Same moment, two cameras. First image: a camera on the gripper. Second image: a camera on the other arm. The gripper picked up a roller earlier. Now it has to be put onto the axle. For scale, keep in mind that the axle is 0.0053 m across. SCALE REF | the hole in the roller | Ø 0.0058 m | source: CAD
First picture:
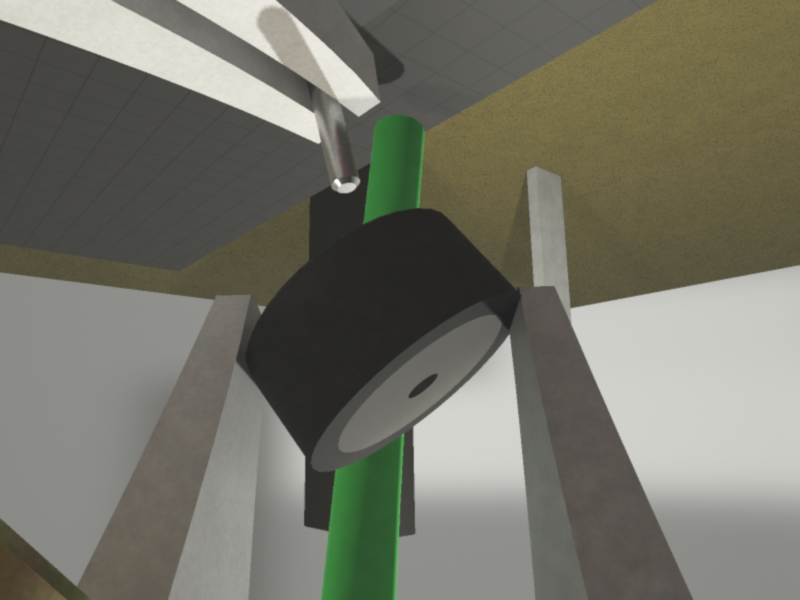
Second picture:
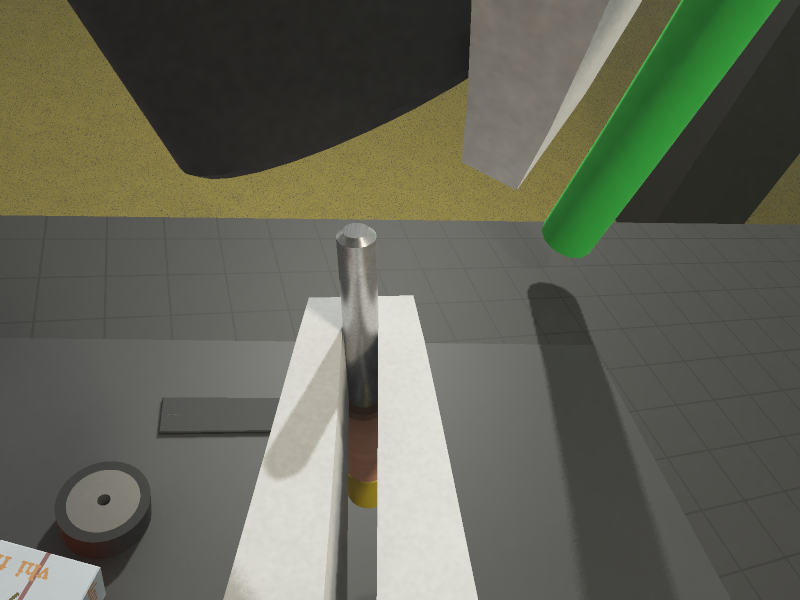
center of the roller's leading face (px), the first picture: (353, 300)
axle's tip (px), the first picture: (346, 188)
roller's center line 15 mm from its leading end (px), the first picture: (408, 367)
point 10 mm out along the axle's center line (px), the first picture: (358, 237)
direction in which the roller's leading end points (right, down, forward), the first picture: [-0.60, -0.71, 0.36]
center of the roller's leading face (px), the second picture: (364, 72)
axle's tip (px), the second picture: (355, 230)
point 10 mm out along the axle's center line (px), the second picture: (352, 159)
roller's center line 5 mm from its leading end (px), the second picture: (342, 23)
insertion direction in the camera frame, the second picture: [0.00, 0.75, 0.66]
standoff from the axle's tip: 21.5 mm
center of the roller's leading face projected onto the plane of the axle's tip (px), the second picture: (370, 245)
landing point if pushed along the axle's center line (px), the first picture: (327, 187)
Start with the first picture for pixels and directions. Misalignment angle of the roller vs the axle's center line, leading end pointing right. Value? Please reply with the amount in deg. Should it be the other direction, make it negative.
-24
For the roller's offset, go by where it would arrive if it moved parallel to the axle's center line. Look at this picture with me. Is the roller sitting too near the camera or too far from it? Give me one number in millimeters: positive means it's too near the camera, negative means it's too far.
+1.7 mm
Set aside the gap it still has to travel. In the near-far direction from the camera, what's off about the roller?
It's too near the camera.
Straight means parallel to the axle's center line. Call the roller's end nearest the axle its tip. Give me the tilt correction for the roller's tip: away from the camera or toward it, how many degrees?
Toward the camera, 8°
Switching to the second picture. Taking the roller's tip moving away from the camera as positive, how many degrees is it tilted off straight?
-9°
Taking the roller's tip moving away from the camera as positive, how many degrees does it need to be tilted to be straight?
9°
